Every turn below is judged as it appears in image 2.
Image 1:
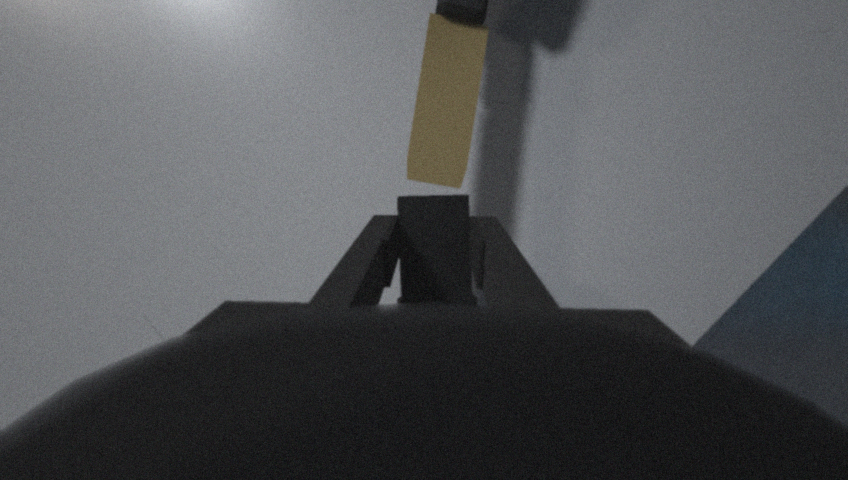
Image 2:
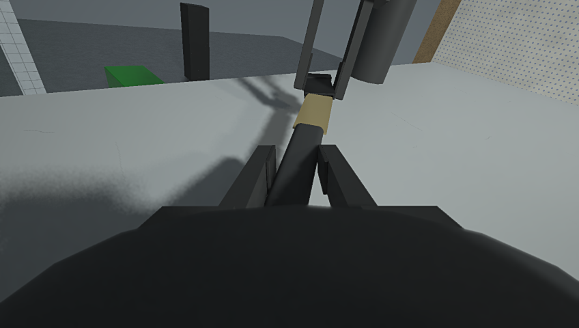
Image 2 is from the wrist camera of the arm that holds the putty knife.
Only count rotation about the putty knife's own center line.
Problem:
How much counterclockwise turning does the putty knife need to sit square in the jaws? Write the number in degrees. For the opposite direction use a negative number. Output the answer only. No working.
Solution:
6
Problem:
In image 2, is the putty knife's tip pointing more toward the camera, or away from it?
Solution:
away
